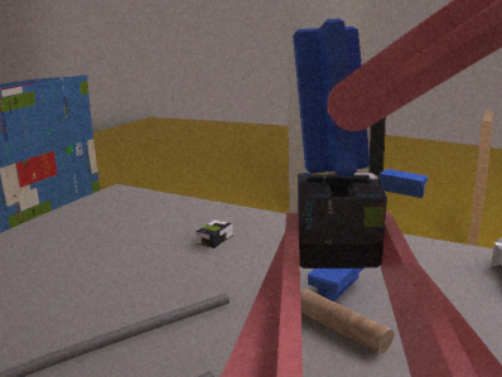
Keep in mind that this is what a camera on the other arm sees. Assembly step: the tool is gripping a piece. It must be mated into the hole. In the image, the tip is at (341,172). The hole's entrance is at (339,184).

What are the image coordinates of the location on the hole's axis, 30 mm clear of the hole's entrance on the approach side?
(342,91)
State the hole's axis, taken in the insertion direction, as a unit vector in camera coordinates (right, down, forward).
[0.00, 0.94, 0.35]
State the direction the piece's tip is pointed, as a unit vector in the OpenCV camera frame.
[0.09, 0.98, 0.19]
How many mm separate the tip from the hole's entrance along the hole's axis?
4.8 mm
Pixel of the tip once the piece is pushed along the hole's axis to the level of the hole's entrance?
(340,186)
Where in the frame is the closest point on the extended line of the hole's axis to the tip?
(340,170)
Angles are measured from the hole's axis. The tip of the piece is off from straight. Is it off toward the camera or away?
toward
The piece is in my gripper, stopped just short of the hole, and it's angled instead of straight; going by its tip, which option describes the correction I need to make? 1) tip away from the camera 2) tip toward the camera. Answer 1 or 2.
1
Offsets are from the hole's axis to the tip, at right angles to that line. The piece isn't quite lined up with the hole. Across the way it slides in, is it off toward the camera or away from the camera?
toward
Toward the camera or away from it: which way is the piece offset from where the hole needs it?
Toward
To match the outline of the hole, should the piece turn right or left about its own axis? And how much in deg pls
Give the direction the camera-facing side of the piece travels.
6 degrees left
